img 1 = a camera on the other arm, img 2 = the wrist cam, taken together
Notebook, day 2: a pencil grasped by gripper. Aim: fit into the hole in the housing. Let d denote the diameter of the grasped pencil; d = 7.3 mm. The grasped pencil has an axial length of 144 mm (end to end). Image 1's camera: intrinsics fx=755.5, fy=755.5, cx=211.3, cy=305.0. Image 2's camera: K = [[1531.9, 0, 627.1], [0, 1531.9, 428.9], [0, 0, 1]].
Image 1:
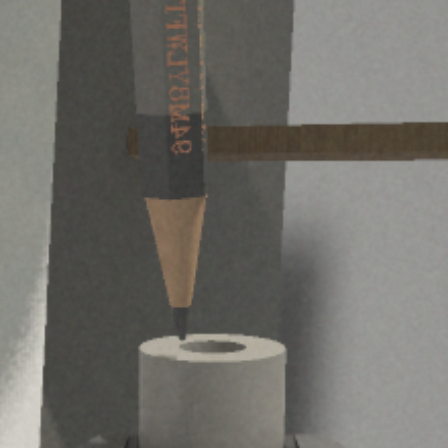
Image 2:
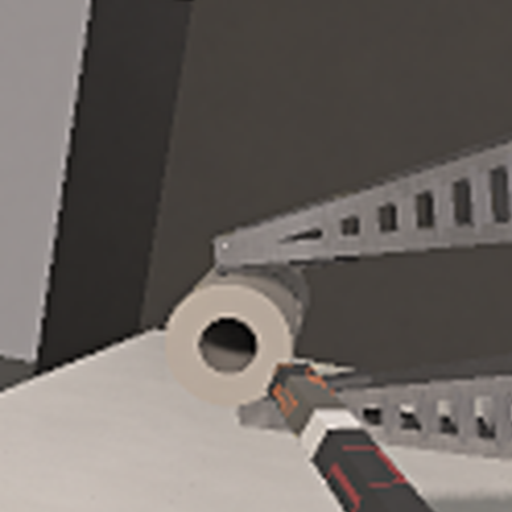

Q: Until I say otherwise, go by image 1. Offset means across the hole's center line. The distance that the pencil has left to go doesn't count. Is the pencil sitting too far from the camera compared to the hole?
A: No
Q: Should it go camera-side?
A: No.
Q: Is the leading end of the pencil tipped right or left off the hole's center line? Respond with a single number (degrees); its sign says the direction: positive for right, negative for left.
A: 2.3
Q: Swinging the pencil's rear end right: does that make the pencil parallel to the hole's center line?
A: yes
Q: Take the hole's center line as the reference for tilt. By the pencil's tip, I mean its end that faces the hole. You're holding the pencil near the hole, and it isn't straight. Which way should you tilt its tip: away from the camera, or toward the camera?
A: toward
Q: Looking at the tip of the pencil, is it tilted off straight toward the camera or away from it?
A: Away
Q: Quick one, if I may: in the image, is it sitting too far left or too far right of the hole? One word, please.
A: left
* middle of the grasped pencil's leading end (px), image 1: (182, 339)
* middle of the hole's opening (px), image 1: (212, 346)
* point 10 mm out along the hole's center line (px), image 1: (213, 261)
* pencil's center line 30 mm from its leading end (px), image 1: (169, 46)
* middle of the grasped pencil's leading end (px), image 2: (278, 366)
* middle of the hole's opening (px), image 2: (228, 345)
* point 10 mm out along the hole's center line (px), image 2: (221, 357)
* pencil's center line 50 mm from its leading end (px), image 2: (340, 449)
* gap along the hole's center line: 2.0 mm
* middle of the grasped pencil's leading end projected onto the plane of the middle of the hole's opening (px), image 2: (279, 363)
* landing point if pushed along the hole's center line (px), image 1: (182, 357)
